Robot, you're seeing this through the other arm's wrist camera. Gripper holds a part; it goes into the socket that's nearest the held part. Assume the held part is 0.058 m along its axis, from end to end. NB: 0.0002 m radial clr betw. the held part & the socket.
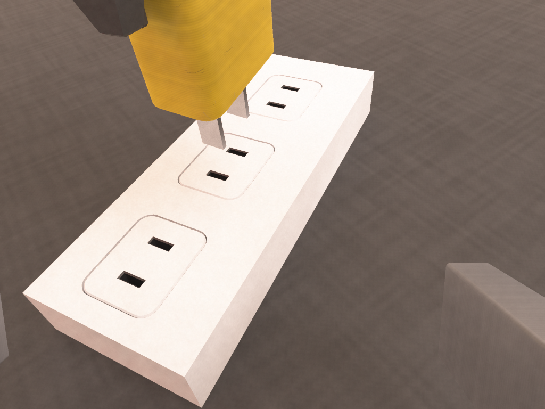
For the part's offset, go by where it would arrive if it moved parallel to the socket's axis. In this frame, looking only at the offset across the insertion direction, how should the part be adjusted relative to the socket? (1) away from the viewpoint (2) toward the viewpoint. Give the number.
1
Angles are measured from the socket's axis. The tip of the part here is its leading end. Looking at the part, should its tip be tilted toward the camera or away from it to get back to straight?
toward
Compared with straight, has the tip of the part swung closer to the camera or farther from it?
farther
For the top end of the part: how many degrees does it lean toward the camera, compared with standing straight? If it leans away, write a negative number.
+6°
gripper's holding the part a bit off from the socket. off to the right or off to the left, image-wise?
to the right
